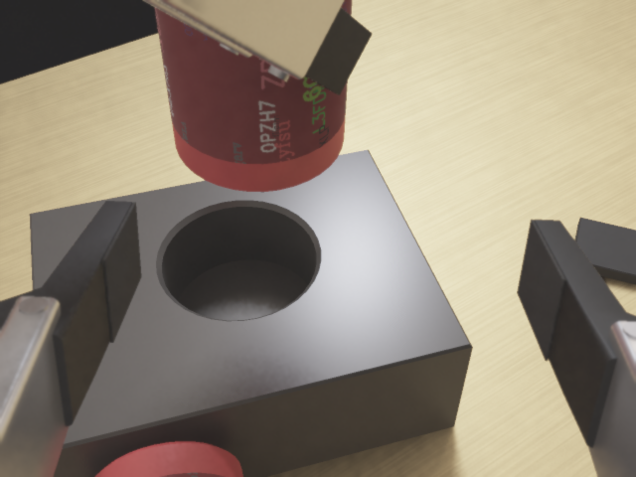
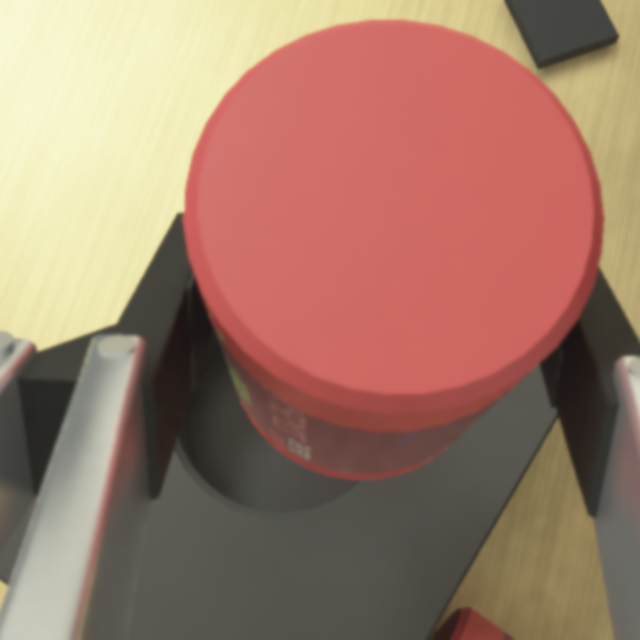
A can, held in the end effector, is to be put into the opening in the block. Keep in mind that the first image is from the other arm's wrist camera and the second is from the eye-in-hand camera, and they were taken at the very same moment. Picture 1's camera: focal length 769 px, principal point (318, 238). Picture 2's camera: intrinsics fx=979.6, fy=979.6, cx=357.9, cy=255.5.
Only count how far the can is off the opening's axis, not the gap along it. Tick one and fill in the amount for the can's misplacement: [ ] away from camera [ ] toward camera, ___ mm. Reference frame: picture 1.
Toward camera, 16.3 mm
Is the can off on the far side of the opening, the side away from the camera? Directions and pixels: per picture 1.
No
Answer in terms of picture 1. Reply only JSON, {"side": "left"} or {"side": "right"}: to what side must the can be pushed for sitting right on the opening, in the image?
{"side": "left"}
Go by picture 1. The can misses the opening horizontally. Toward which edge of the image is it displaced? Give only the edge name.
right
